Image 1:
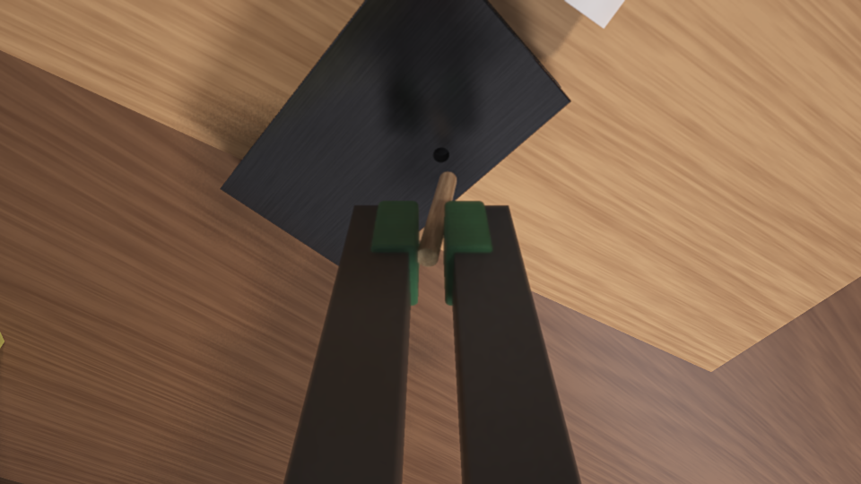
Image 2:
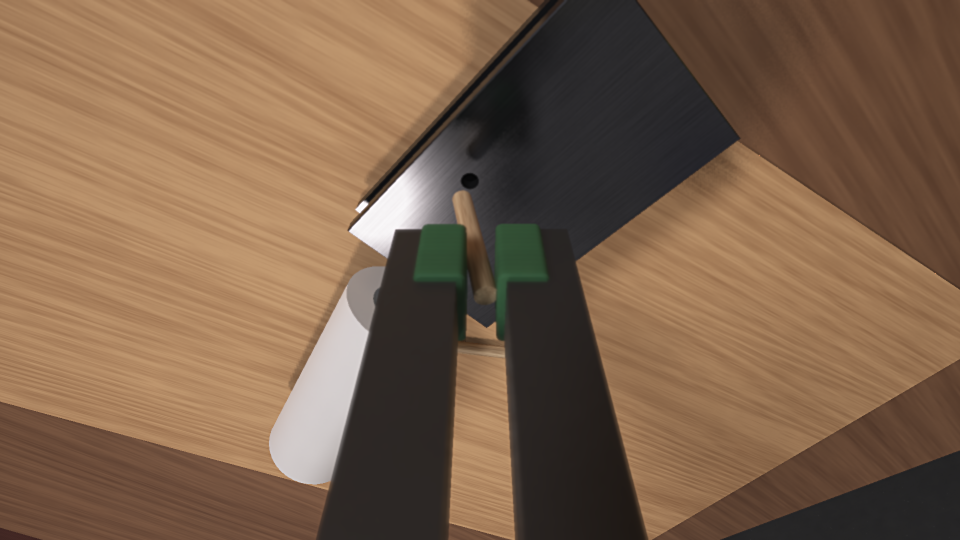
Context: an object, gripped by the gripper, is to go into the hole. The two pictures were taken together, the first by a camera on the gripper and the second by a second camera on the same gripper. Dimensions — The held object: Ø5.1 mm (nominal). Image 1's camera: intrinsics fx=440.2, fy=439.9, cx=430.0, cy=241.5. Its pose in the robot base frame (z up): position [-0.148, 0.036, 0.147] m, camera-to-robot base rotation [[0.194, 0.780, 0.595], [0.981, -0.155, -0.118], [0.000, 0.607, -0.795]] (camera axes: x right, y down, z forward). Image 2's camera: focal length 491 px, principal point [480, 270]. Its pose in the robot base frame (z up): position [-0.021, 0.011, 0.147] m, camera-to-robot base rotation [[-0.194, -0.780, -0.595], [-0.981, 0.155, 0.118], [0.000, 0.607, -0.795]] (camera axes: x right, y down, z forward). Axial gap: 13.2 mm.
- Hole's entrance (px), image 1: [441, 155]
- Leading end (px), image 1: [448, 179]
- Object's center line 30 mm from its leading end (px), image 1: [432, 236]
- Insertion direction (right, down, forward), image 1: [0.00, -0.61, 0.79]
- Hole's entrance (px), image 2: [469, 181]
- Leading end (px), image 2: [462, 199]
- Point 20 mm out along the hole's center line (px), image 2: [468, 217]
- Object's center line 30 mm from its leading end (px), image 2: [479, 269]
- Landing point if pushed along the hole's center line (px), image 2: [463, 176]
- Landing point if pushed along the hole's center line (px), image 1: [446, 159]

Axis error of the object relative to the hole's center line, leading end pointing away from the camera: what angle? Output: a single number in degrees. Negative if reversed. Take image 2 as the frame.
-1.4

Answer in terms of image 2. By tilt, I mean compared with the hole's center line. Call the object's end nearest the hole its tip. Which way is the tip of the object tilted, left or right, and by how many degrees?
Left, 9.1 degrees

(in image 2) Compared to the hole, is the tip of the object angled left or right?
Left.

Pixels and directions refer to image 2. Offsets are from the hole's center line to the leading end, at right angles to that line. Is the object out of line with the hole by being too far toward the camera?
Yes

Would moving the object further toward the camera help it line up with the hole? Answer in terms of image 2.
No
